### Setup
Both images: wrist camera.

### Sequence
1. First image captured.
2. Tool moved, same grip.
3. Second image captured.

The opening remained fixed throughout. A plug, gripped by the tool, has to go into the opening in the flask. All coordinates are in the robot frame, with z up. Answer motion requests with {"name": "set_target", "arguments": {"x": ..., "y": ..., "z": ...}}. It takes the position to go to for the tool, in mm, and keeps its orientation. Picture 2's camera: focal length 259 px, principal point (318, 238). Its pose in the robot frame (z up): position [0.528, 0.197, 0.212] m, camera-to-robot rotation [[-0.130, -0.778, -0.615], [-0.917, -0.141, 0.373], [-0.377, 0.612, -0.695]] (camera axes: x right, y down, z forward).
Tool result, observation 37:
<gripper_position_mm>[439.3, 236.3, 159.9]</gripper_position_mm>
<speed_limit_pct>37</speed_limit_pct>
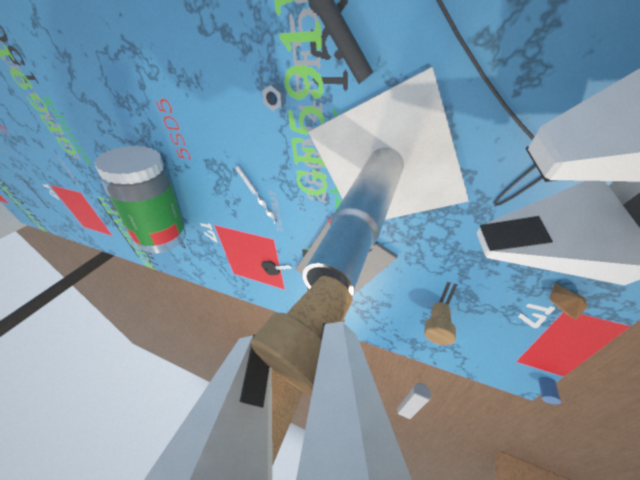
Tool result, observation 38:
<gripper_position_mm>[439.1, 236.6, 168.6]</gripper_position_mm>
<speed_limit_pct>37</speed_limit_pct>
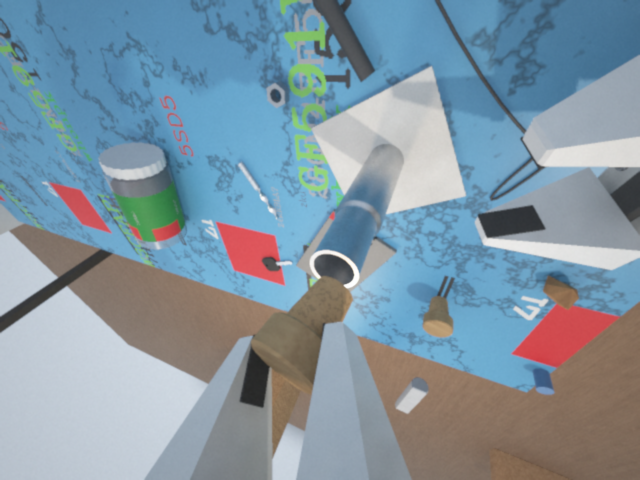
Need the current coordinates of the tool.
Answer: [439.1, 236.6, 168.6]
